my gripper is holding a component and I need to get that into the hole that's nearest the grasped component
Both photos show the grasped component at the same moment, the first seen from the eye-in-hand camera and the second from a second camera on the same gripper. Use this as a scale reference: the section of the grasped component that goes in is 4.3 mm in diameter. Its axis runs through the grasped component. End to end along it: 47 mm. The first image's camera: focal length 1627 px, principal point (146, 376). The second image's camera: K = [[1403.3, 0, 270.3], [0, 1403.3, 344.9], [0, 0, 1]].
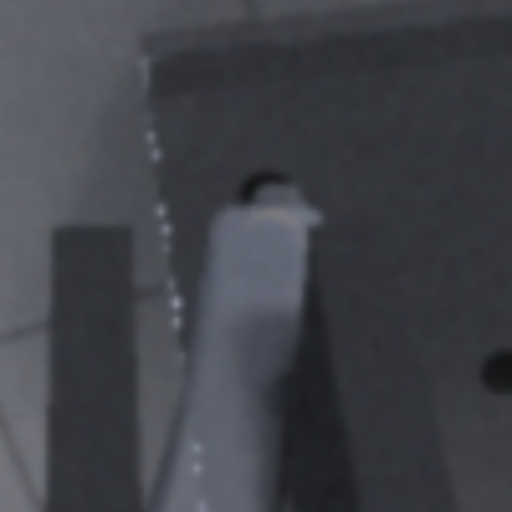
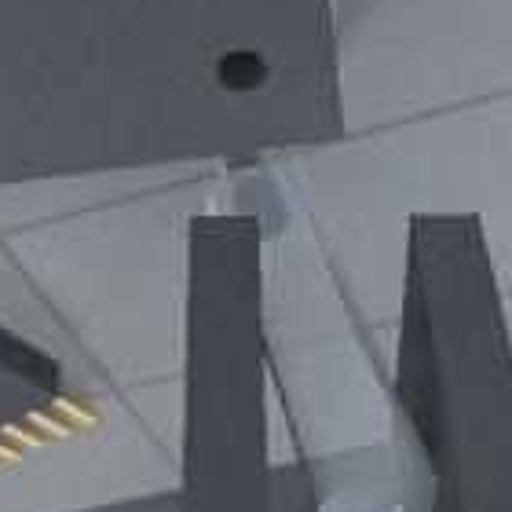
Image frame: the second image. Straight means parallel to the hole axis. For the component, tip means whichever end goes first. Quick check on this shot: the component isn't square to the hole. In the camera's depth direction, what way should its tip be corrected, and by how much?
Toward the camera, 9°
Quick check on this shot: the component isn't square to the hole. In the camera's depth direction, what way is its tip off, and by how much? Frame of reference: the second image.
Away from the camera, 9°
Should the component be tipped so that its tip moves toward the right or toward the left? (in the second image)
Its tip should move toward the right.
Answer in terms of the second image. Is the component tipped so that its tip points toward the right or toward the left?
Its tip points toward the left.
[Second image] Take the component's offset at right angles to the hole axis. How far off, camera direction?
3 mm too far from the camera.
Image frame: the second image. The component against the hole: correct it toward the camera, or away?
toward the camera
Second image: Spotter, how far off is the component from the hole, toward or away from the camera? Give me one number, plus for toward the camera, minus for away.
-3 mm
